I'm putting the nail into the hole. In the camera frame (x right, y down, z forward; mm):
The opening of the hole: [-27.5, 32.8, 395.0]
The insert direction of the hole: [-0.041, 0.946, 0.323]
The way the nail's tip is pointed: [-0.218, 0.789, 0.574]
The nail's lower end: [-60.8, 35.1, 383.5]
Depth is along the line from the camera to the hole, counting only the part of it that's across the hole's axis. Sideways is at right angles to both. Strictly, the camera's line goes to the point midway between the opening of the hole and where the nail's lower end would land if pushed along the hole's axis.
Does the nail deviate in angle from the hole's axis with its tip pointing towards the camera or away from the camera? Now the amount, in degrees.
18° away
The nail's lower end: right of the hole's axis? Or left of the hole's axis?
Left
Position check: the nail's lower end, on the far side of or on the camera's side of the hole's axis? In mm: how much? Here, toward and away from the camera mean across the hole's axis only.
8.1 mm to the camera's side
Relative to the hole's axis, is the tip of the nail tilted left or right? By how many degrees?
9° left
